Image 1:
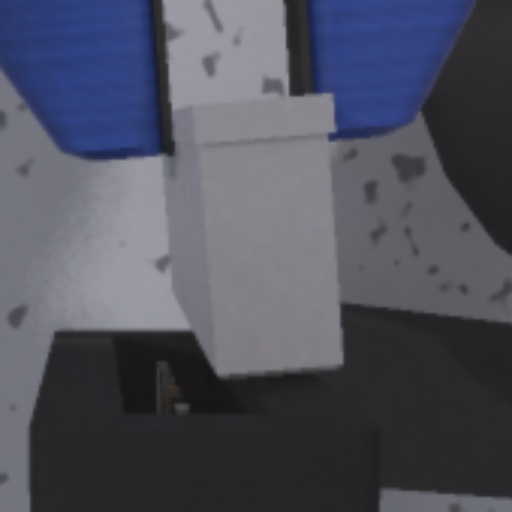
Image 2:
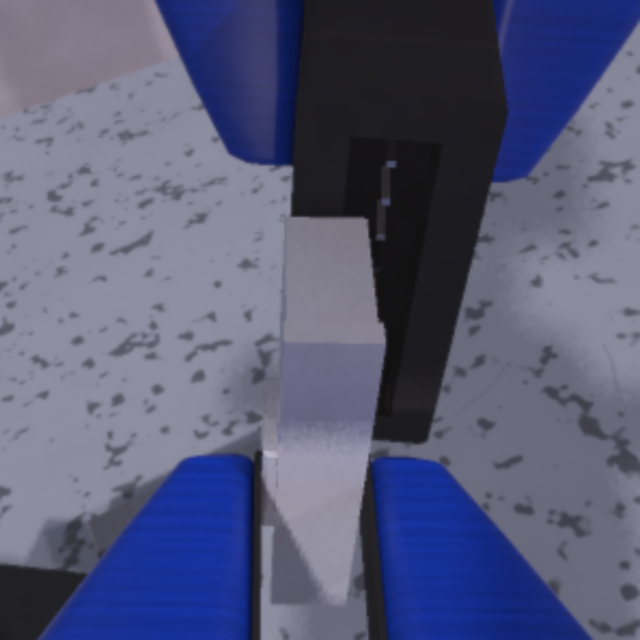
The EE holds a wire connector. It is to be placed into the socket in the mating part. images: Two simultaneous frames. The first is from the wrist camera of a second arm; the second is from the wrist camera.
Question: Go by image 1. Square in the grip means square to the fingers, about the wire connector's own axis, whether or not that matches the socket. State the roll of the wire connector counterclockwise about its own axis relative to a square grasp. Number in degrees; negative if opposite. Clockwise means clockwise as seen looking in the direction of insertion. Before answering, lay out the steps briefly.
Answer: Across its leading end, its midline runs from [190, 330] to [291, 321]
Square in the fingers, that would run from [190, 330] to [291, 321]
So it's rolled about 0°
Answer: 0
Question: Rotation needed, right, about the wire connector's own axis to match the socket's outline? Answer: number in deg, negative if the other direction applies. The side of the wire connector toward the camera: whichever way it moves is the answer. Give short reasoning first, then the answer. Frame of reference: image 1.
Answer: Across its leading end, its midline runs from [190, 330] to [291, 321]
Matched to the socket, that would run from [190, 330] to [291, 321]
So it's rolled about 0°
Answer: 0
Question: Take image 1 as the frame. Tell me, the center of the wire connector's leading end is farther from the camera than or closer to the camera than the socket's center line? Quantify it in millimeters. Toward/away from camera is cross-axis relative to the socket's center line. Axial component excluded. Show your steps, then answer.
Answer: Image 1: leading end at [241, 326], socket at [174, 366]
Image 2: leading end at [313, 360], socket at [373, 297]
Let g be the gap along the axis, d the offset away from image 1's camera, and s the offset to the right in image 1
s ≈ 4.2 mm
In image 1 it looks 2.7 mm out along the axis: 0.99 g + 0.12 d = 2.7
In image 2 it looks 6.1 mm out along the axis: 0.75 g + 0.65 d - 0.11 s = 6.1
Solving: g = 1.7 mm, d = 8.1 mm
Answer: 8.1 mm farther
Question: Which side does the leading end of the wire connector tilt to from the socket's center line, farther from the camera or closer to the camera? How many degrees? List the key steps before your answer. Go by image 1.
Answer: If it were straight, the wire connector would be seen about 85° from end-on
It's seen about 81° from end-on
Its rear end leans 85 - 81 = 4° closer to the camera, so its leading end points farther from the camera
Answer: 4 degrees farther
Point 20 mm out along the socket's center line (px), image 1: [175, 33]
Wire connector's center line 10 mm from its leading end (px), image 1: [229, 175]
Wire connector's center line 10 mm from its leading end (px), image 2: [317, 449]
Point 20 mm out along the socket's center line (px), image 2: [370, 497]
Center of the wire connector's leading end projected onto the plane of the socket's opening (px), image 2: [314, 345]
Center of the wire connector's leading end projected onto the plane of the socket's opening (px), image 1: [240, 351]
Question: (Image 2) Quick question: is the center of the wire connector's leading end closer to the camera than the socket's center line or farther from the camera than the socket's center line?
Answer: Farther
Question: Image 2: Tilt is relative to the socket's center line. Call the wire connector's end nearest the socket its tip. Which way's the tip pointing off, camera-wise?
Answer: Away from the camera.
